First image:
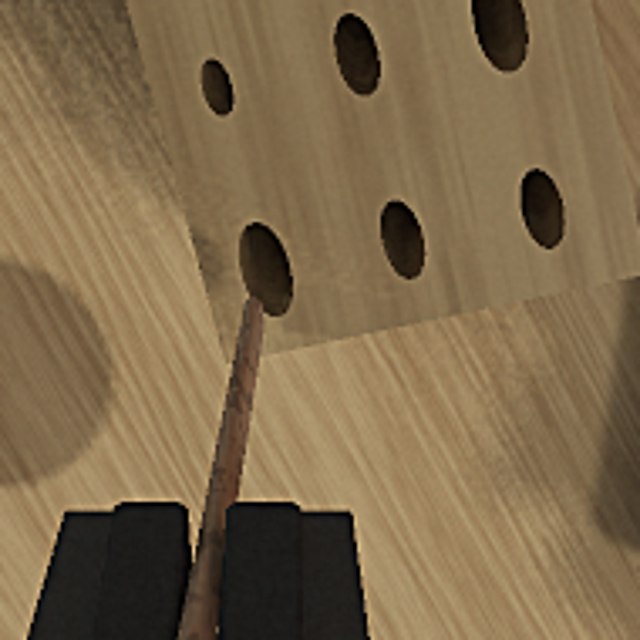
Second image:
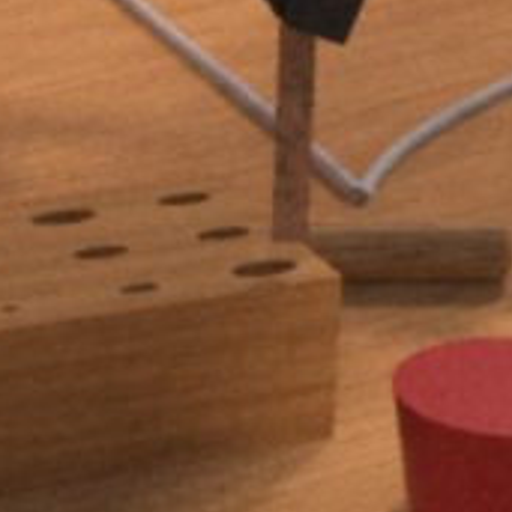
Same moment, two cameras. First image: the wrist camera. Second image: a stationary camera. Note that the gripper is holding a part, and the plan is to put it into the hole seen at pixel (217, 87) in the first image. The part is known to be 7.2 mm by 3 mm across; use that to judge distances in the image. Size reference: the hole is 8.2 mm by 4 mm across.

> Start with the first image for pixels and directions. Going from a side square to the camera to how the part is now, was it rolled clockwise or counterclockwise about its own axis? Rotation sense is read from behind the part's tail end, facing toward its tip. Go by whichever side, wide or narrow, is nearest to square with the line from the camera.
counterclockwise
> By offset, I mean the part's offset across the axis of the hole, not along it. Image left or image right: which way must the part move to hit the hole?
Image left
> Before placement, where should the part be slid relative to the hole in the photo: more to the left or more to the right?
It should be slid more to the left.
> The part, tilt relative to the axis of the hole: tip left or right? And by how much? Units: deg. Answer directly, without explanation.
0°
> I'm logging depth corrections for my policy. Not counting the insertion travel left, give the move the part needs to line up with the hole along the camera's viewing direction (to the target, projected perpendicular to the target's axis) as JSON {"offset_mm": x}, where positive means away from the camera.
{"offset_mm": -27.5}
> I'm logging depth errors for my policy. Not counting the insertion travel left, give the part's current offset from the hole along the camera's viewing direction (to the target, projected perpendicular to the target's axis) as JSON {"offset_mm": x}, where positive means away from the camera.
{"offset_mm": 27.5}
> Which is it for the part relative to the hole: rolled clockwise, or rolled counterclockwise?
clockwise
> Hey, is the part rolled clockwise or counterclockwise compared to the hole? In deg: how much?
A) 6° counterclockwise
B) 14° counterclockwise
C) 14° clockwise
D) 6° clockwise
C
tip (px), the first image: (253, 321)
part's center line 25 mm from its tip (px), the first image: (234, 427)
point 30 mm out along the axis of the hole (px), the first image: (185, 161)
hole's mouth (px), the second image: (139, 288)
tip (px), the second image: (289, 240)
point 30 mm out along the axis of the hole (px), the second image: (141, 139)
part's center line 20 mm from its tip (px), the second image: (293, 141)
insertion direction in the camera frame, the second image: [-0.01, 0.87, 0.50]
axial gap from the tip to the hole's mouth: 6.1 mm
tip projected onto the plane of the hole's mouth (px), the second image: (288, 269)
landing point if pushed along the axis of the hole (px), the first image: (257, 300)
